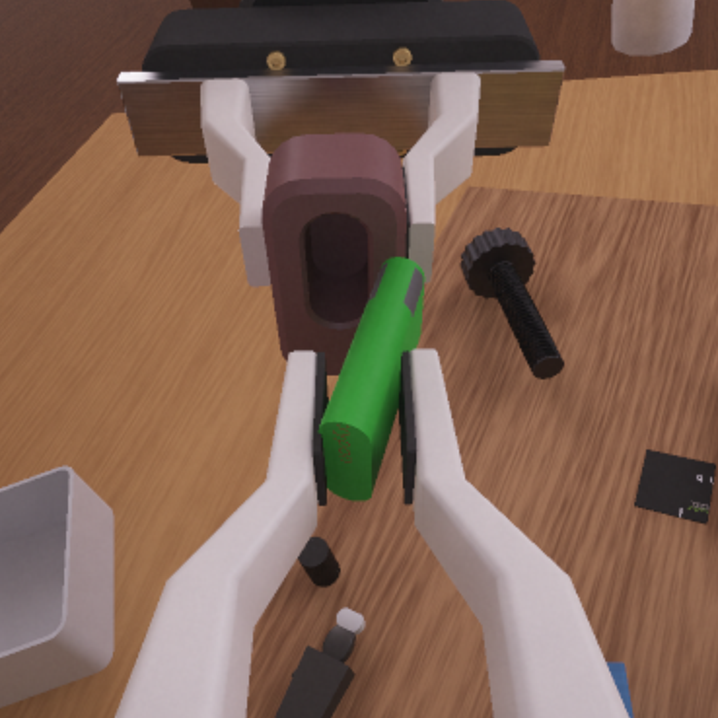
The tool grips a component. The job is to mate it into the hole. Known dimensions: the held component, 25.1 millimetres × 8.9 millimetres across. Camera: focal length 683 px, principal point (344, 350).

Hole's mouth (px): (337, 275)
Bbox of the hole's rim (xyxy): [304, 217, 368, 325]
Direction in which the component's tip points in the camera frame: [0.29, -0.74, 0.61]
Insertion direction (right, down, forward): [0.01, -0.73, 0.69]
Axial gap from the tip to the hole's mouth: 1.9 mm
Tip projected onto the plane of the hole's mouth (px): (401, 297)
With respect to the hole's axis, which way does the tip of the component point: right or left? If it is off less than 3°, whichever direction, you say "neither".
Right
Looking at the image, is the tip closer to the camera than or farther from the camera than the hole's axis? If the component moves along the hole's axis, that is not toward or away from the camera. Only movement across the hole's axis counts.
Farther
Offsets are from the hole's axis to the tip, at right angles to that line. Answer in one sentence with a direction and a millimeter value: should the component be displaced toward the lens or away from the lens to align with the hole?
It should be displaced 6.5 mm toward the lens.
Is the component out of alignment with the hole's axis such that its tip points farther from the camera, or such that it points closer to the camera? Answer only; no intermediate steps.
Closer
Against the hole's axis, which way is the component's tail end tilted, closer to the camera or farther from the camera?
Farther
